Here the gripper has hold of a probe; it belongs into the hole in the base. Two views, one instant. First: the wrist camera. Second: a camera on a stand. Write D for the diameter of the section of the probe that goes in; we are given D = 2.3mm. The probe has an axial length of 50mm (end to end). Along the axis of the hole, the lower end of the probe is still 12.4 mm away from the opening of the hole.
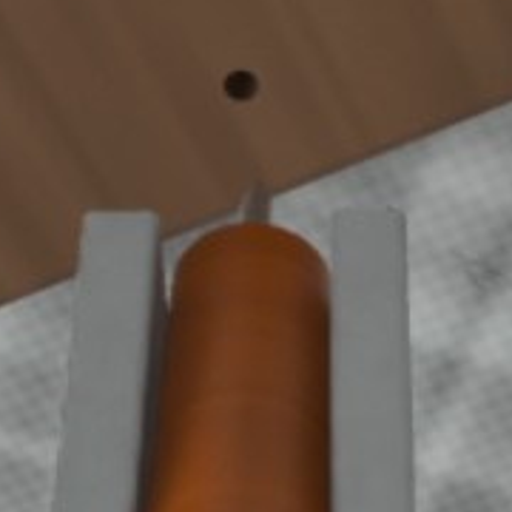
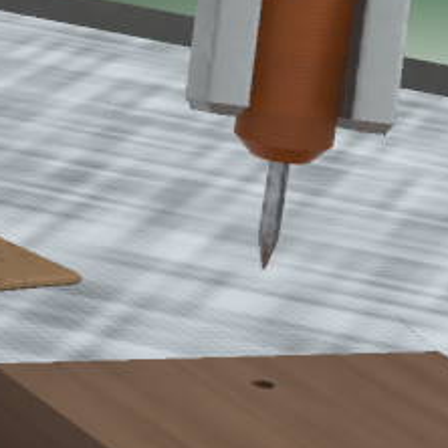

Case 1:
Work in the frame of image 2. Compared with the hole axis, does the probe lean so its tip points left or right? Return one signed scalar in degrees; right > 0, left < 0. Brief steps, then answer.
Tip at [263, 269]
20 mm back along its center line: [291, 88]
If it were straight, that would be at [291, 88]
The difference has a component of 0.0 px right
At about 9.39 px/mm, that's 0.0 / 9.39 = 0.0 mm
Its back end leans asin(0.0 / 20) = 0° that way
Answer: 0
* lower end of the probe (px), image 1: [258, 178]
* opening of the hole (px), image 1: [241, 85]
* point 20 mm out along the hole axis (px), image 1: [230, 224]
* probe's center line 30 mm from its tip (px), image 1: [244, 430]
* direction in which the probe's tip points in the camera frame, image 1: [-0.04, -0.55, 0.83]
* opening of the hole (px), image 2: [262, 384]
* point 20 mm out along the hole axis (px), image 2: [290, 204]
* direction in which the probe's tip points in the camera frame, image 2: [-0.15, 0.98, 0.14]
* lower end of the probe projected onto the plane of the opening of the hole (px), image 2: [246, 379]
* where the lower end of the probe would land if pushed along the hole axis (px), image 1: [263, 96]
